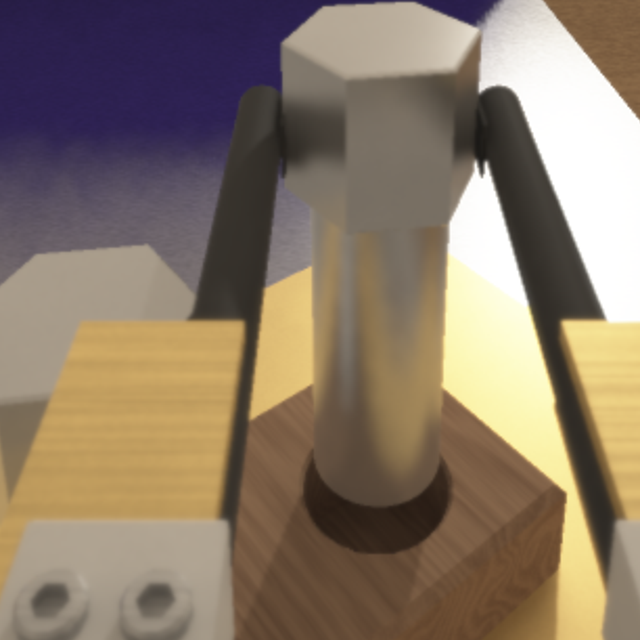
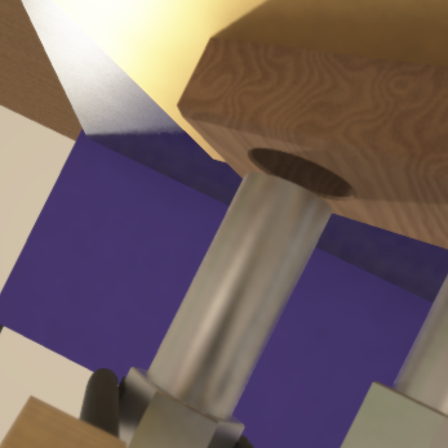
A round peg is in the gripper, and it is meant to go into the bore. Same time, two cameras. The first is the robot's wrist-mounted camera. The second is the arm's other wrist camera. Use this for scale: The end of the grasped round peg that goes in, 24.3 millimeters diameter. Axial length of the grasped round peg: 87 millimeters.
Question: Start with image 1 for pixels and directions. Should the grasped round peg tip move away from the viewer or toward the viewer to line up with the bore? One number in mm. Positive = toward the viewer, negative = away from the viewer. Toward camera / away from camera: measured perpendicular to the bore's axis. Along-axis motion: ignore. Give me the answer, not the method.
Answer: 2.8
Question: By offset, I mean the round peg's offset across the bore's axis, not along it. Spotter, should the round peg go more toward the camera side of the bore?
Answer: Yes
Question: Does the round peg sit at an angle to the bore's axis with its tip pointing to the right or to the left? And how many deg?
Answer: 0.0°
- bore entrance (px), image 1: (375, 483)
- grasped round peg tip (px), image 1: (376, 451)
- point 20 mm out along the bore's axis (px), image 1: (377, 400)
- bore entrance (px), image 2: (300, 175)
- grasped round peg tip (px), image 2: (287, 193)
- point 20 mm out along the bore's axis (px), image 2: (266, 244)
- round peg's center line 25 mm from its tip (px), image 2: (245, 278)
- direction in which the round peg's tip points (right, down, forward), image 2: [0.44, -0.90, 0.00]
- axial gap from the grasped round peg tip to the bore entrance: 5.0 mm
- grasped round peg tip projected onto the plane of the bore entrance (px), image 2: (296, 176)
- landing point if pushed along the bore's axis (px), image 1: (376, 471)
